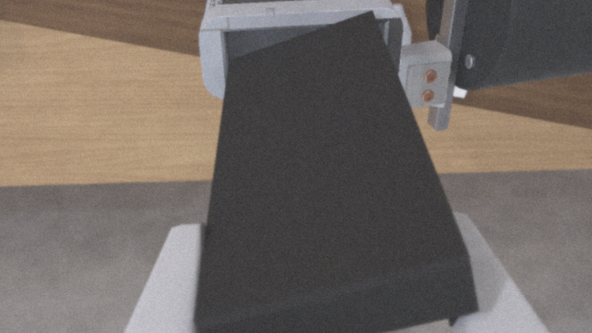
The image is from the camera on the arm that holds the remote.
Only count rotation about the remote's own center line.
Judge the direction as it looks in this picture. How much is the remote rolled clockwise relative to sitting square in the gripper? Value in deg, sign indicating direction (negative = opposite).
-17
